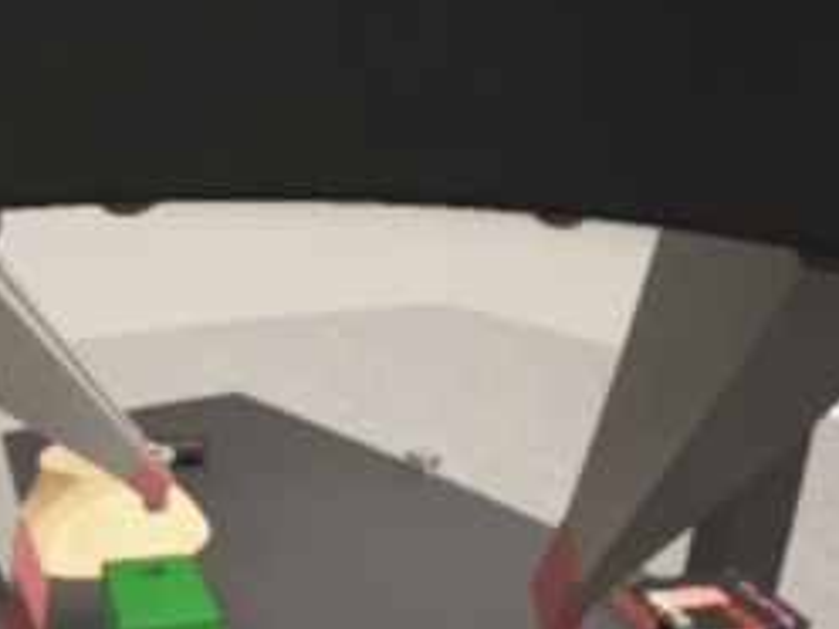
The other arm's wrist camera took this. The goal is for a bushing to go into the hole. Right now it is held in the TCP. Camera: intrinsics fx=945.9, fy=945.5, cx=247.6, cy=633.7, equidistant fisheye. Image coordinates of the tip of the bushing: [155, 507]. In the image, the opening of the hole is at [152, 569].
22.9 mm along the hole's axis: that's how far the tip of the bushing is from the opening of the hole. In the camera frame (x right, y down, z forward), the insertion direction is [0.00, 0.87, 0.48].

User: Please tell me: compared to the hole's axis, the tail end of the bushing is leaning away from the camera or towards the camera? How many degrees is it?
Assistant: Unclear from this view: somewhere between 10° towards and 22° away. A closer look or another angle would help.
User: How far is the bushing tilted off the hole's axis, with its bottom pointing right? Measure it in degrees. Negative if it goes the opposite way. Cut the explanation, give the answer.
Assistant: -2
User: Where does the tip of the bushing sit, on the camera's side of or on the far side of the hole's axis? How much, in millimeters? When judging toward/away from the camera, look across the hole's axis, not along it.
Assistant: Hard to tell from this view: somewhere between 5.0 mm to the camera's side and 8.0 mm to the far side. I'd look again from closer, or from another side.
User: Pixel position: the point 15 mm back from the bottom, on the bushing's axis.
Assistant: [155, 469]
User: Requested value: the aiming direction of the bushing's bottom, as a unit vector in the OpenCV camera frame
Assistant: [-0.04, 0.83, 0.56]
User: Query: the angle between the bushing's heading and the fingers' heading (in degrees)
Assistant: 43
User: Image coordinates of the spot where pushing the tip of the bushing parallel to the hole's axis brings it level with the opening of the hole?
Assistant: [157, 565]
